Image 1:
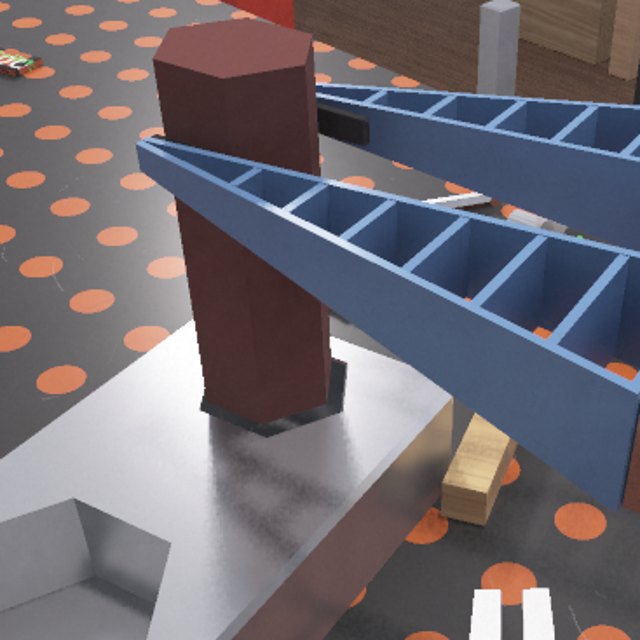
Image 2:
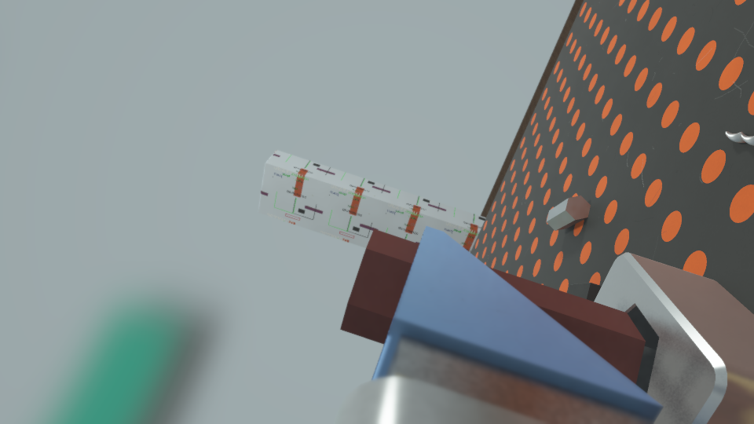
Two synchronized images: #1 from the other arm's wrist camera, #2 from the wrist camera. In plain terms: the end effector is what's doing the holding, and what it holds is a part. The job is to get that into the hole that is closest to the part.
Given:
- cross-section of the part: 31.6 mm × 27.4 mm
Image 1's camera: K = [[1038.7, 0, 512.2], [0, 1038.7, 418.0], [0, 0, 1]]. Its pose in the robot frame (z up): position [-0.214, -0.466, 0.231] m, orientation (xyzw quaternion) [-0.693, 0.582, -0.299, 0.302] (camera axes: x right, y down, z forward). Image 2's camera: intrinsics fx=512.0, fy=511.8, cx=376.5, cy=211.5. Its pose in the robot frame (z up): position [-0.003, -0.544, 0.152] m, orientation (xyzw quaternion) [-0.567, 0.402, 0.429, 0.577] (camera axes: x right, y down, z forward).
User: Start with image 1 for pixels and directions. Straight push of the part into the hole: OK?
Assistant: Yes. It's lined up and straight, so push it straight in.
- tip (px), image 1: (271, 381)
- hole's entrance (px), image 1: (276, 385)
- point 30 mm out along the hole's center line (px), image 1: (264, 278)
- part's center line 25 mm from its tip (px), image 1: (261, 293)
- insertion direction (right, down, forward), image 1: [-0.06, 0.77, 0.64]
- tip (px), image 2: (614, 364)
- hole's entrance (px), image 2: (620, 365)
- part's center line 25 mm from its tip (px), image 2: (533, 337)
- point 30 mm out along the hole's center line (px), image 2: (522, 333)
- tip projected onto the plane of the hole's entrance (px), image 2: (618, 365)
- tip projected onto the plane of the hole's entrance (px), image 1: (271, 386)
